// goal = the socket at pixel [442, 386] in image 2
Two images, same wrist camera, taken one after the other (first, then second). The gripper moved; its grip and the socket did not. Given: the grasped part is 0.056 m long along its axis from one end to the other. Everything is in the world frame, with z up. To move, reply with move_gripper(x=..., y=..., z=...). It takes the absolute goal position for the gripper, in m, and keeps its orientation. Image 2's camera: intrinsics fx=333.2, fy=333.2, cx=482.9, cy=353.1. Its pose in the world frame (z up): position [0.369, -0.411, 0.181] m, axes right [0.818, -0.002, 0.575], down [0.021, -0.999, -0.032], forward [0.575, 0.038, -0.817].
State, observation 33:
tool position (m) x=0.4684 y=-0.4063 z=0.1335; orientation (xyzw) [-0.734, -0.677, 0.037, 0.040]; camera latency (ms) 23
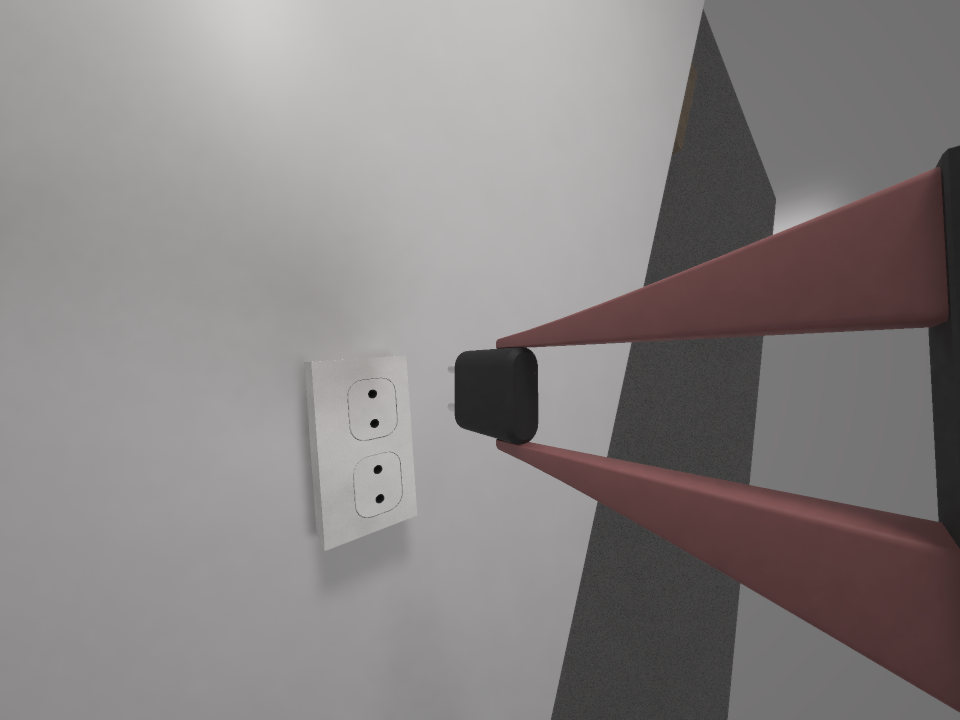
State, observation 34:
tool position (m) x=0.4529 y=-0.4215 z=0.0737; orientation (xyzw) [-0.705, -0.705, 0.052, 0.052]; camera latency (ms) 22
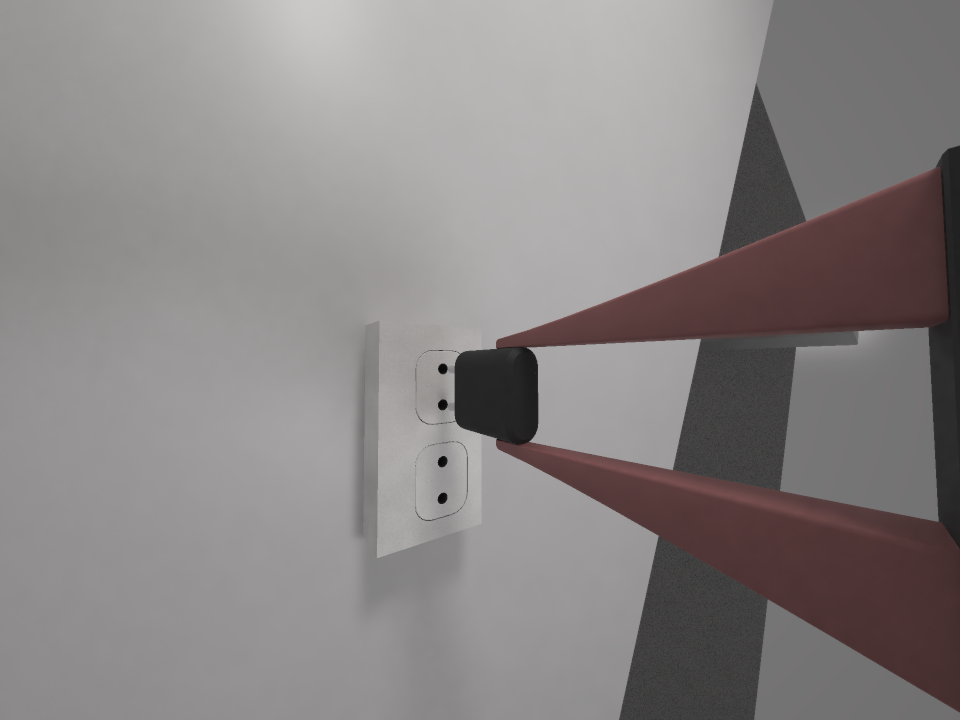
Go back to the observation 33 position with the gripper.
move_gripper(x=0.4684, y=-0.4063, z=0.1335)
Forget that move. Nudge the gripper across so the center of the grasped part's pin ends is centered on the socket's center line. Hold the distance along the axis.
move_gripper(x=0.4532, y=-0.4215, z=0.0737)
